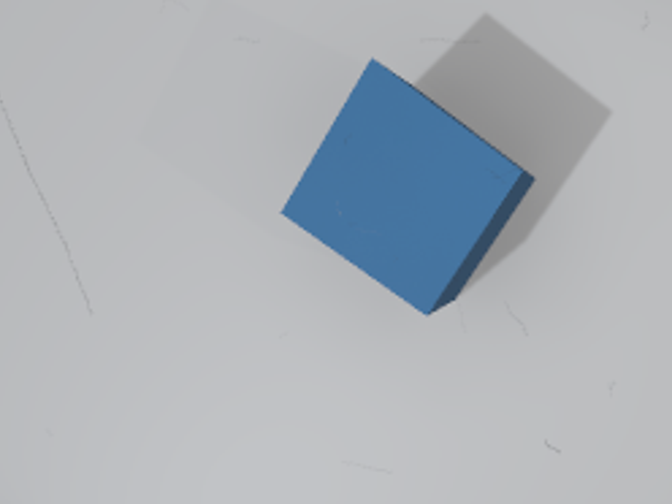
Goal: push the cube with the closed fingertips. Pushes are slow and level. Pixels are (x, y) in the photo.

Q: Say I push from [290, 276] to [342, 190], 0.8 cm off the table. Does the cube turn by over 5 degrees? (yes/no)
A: yes
